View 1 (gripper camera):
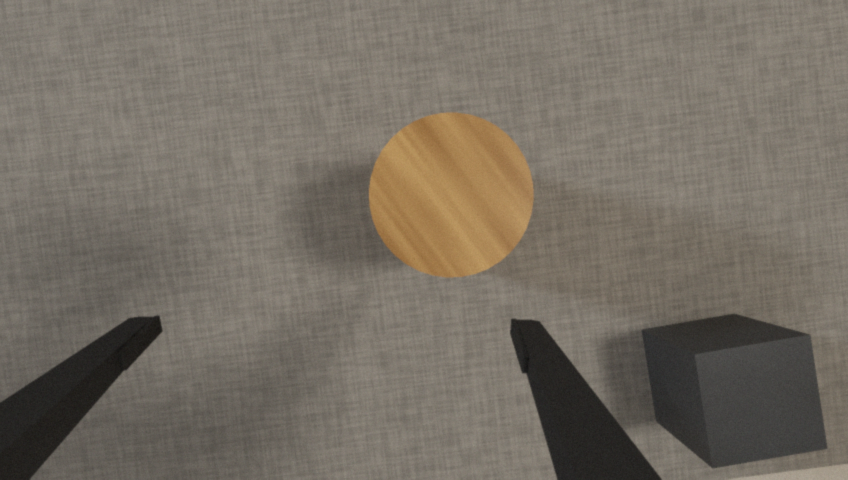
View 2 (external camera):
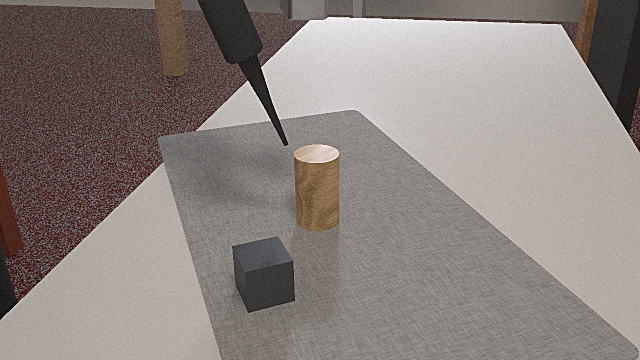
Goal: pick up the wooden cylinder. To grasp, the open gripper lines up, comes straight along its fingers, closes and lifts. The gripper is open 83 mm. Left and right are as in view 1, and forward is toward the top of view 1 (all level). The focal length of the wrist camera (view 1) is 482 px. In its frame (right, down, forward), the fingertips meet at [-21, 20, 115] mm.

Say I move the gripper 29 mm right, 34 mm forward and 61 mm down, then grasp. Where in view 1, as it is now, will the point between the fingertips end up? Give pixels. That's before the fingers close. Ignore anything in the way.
[445, 197]

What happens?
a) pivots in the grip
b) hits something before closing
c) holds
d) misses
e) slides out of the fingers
c

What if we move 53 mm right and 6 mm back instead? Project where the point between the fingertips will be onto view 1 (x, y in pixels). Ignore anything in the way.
[560, 349]

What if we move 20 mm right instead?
[419, 324]

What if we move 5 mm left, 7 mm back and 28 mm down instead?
[335, 328]

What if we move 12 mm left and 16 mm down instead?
[303, 312]

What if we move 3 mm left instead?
[324, 324]

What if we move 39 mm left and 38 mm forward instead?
[170, 163]

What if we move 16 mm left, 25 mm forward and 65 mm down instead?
[324, 221]
